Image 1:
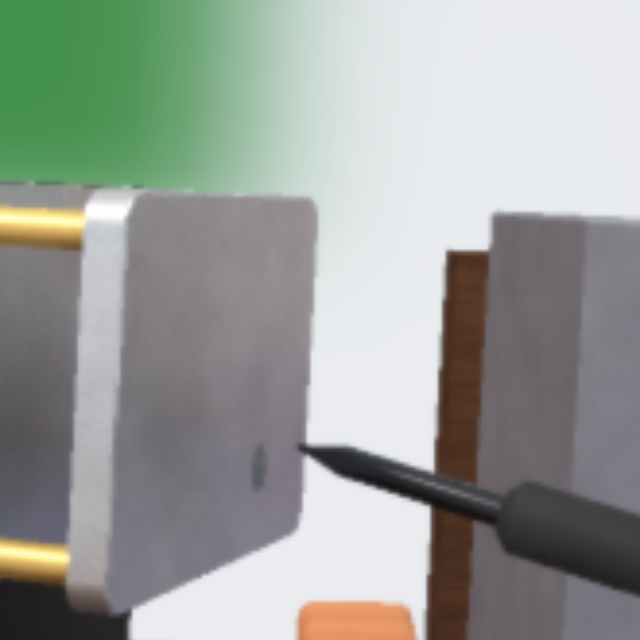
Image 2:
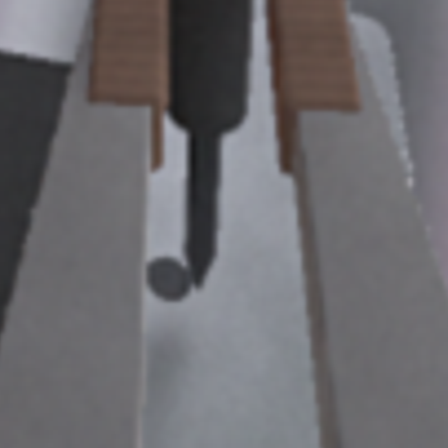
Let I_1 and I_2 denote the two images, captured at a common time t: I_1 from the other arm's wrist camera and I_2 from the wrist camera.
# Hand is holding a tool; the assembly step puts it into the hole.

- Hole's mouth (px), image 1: (258, 469)
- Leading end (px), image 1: (297, 446)
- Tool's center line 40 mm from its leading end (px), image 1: (557, 529)
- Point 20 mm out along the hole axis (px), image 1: (392, 482)
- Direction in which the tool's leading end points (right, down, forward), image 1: [-0.86, -0.26, 0.43]
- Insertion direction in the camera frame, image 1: [-0.92, -0.06, 0.38]
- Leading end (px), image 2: (198, 288)
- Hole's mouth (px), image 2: (168, 278)
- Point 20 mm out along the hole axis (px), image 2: (200, 190)
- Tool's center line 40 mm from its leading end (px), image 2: (207, 70)
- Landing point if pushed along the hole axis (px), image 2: (190, 308)
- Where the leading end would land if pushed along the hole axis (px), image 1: (267, 443)
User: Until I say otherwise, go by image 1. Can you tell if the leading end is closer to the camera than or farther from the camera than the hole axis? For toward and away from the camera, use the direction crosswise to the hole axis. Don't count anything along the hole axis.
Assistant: Farther
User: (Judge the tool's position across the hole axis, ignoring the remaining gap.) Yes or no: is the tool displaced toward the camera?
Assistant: No
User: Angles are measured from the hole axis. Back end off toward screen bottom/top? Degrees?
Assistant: Toward screen bottom, 12°
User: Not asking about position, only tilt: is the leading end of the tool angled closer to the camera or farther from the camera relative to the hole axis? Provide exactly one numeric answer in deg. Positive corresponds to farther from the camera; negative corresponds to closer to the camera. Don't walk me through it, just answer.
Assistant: 3
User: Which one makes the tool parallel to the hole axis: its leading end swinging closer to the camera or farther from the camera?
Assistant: Closer
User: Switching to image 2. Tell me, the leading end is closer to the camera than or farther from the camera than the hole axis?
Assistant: Closer
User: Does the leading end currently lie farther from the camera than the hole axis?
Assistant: No
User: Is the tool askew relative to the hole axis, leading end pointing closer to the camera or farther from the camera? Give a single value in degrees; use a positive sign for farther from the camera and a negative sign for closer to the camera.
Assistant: -1
